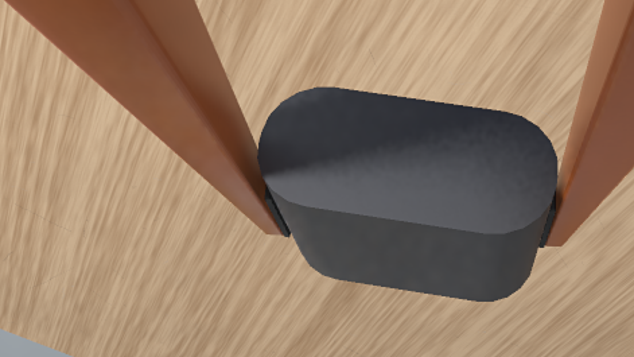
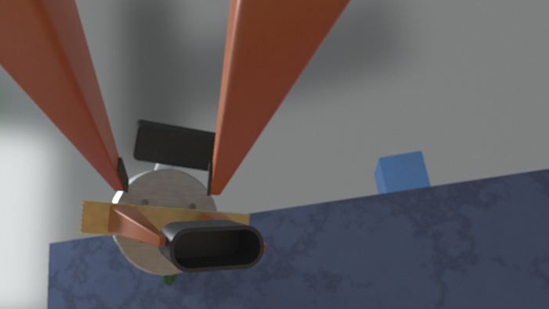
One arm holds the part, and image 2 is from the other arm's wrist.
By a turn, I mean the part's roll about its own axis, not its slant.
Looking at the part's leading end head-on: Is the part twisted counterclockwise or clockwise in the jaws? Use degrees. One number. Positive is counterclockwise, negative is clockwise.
7
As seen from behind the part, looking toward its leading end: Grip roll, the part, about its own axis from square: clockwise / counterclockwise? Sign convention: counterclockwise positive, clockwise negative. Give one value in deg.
-7
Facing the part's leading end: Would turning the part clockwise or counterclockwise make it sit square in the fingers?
Clockwise
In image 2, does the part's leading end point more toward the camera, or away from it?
Toward
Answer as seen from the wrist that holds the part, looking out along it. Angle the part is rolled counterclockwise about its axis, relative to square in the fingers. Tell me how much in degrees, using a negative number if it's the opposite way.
-7
